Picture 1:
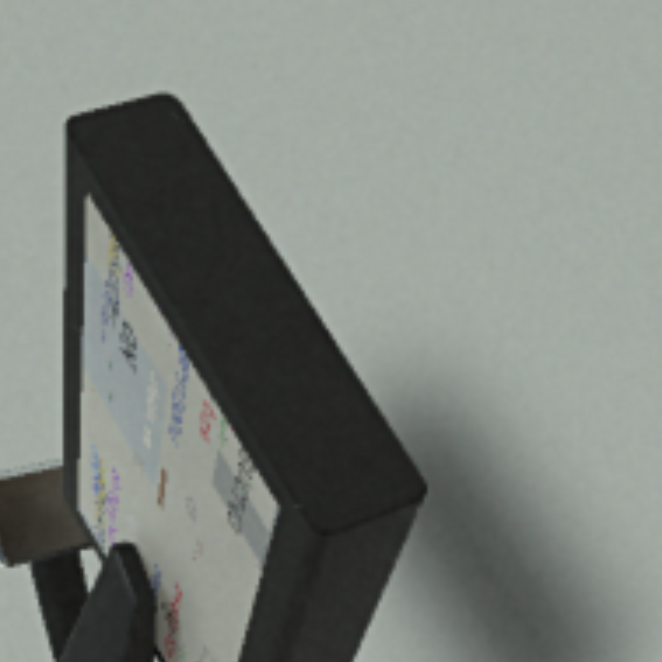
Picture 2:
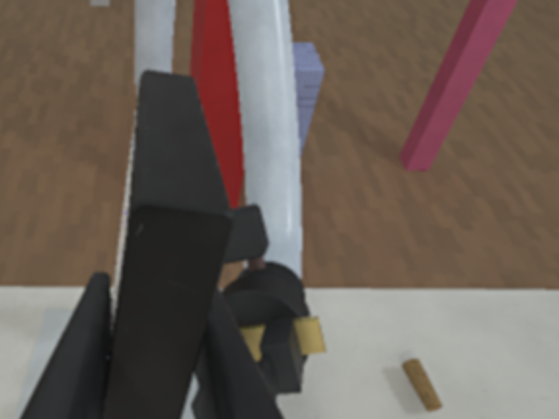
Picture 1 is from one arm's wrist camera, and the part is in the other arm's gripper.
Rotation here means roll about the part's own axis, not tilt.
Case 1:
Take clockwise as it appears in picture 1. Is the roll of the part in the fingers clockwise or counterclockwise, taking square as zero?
Counterclockwise
